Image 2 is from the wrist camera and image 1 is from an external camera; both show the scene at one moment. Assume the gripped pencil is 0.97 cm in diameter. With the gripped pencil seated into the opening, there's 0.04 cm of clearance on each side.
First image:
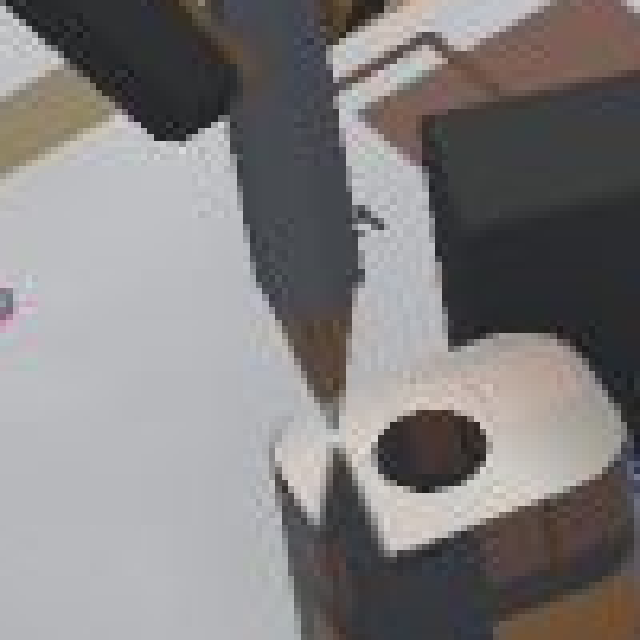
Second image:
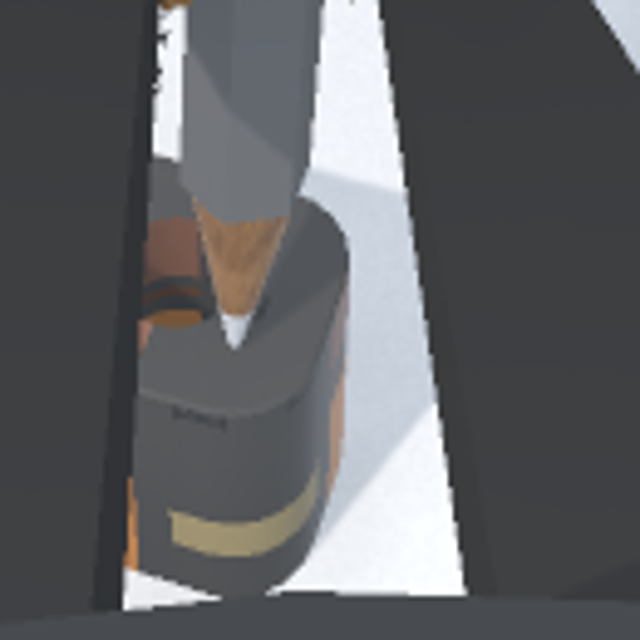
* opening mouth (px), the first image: (430, 450)
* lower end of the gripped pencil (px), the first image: (334, 427)
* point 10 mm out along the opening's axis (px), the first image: (420, 370)
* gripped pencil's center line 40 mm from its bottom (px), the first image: (281, 114)
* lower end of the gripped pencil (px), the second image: (234, 341)
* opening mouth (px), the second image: (176, 271)
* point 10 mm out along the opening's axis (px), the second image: (173, 194)
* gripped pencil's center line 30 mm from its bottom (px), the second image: (250, 77)
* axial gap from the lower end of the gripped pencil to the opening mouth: 1.4 mm
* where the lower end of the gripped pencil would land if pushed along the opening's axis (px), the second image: (234, 351)
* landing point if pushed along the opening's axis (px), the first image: (335, 438)
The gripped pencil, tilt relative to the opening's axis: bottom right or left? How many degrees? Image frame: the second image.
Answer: left, 3°
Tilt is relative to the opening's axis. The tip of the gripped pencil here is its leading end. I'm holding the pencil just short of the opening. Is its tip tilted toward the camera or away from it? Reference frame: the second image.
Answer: Toward the camera.
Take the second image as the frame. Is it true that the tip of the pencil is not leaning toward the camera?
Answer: No
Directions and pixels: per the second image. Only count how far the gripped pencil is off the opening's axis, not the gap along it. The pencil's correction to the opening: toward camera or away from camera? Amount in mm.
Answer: Away from camera, 7.6 mm.
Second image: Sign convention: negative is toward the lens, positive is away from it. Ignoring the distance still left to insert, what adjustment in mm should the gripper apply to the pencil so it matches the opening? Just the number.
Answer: 7.6
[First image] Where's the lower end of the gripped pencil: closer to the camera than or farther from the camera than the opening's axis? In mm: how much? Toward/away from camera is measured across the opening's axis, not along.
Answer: farther, 3.1 mm
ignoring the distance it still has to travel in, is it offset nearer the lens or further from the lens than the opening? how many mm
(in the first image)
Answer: further from the lens, 3.1 mm
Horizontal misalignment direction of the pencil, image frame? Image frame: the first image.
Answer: left
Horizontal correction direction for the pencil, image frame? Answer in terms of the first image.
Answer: right
